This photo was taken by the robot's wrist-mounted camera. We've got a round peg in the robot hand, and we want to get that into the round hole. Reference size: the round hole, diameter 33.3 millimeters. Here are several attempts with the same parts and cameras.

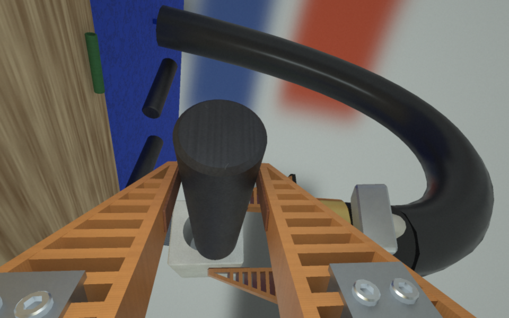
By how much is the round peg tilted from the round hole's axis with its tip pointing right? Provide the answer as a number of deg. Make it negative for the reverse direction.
-1
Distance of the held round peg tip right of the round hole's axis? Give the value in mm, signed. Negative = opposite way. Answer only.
10
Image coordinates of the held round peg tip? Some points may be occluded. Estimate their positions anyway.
[216, 238]
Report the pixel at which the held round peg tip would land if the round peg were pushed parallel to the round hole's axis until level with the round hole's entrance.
[216, 242]
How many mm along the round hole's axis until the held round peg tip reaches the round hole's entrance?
Can't tell exactly when looking along the axis: probably 0 to 16 mm. A side view would help.

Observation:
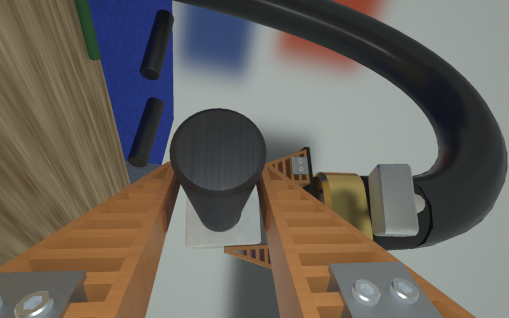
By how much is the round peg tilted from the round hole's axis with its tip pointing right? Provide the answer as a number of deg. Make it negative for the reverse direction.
0
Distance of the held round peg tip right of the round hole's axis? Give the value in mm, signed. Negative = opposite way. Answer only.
-1
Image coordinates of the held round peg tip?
[219, 211]
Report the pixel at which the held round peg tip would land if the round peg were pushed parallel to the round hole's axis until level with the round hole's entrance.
[219, 211]
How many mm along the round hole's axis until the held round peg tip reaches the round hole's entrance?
Can't tell exactly when looking along the axis: probably 0 to 4 mm. A side view would help.

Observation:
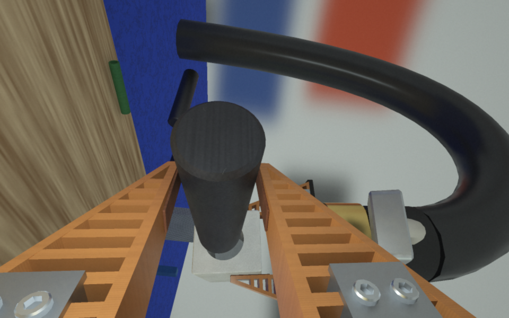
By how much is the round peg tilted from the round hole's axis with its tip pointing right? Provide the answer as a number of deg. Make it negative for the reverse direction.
-7
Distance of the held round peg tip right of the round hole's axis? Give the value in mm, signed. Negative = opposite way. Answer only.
0
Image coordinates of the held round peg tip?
[219, 232]
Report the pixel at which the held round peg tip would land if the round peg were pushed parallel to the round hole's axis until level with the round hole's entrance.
[223, 240]
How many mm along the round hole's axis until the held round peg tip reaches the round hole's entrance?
Can't tell exactly when looking along the axis: probably 6 to 32 mm. A side view would help.

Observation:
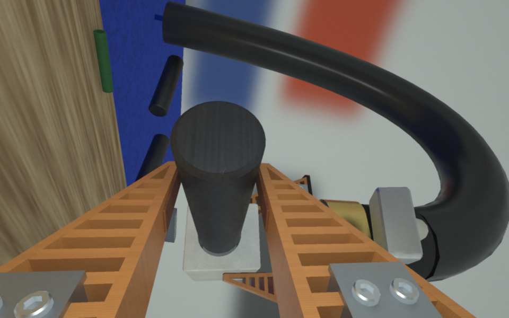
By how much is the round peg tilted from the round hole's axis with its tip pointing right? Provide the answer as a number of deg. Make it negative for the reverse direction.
0
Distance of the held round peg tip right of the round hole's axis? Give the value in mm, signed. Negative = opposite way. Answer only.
0
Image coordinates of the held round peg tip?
[219, 232]
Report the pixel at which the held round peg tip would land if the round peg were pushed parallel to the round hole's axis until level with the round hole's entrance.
[219, 233]
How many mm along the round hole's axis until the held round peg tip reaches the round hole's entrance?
Can't tell exactly when looking along the axis: probably 0 to 9 mm. A side view would help.

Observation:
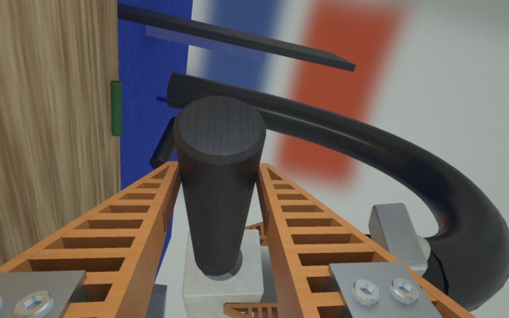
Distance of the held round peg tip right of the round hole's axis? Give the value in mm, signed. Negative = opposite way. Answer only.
-3
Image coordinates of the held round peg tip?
[216, 254]
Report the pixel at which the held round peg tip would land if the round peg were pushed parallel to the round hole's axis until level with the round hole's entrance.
[216, 260]
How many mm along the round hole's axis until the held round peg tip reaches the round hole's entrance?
11 mm

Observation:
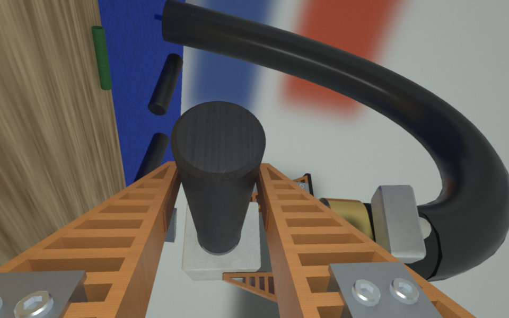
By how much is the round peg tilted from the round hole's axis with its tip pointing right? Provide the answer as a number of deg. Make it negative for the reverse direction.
0
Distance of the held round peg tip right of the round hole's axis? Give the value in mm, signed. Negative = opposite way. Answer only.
0
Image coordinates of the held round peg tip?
[219, 232]
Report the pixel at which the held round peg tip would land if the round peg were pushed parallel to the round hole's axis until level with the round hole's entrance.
[219, 232]
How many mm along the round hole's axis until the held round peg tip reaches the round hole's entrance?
Can't tell exactly when looking along the axis: probably 0 to 5 mm. A side view would help.

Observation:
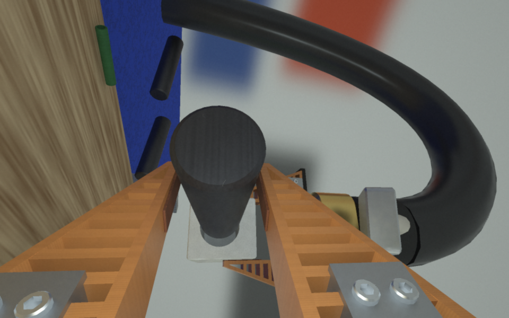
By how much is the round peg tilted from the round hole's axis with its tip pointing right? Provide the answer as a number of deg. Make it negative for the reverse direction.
0
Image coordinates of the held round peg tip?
[219, 217]
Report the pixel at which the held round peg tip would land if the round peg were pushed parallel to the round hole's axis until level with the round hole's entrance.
[220, 222]
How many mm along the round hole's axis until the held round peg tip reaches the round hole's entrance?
Can't tell exactly when looking along the axis: probably 2 to 28 mm. A side view would help.
